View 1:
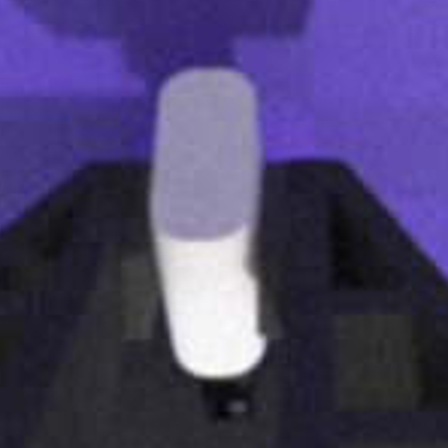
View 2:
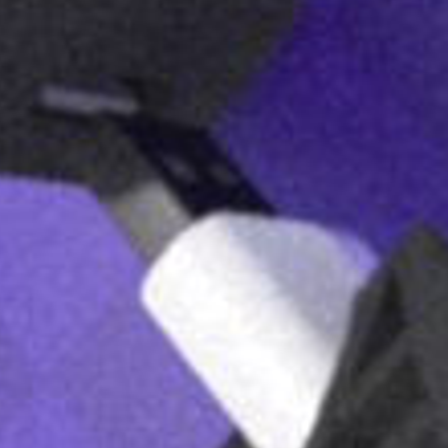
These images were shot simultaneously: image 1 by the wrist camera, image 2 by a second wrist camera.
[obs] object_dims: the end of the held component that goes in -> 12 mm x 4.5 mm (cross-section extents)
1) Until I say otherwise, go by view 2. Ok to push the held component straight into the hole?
Yes. It's lined up and straight, so push it straight in.
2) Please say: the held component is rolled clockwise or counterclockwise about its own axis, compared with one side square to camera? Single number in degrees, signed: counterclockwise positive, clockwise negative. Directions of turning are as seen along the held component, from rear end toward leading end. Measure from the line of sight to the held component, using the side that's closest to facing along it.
24
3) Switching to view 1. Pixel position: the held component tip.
(228, 345)
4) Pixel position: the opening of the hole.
(230, 361)
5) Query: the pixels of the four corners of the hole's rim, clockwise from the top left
(209, 305), (255, 304), (252, 420), (203, 421)
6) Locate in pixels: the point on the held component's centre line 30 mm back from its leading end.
(209, 192)
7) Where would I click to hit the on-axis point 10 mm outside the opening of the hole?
(224, 318)
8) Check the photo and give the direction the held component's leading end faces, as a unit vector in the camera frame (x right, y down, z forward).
[-0.01, 0.64, 0.77]
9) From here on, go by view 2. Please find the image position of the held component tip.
(134, 139)
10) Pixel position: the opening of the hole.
(104, 102)
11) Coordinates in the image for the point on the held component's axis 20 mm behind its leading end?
(305, 347)
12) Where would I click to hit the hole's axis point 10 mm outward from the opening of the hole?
(185, 199)
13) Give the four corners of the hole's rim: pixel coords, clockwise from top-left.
(67, 63), (178, 88), (138, 137), (24, 117)
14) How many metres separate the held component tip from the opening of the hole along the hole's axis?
0.0038 m
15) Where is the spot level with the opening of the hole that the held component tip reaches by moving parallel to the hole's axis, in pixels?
(104, 102)
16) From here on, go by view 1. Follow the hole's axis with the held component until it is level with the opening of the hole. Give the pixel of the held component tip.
(230, 361)
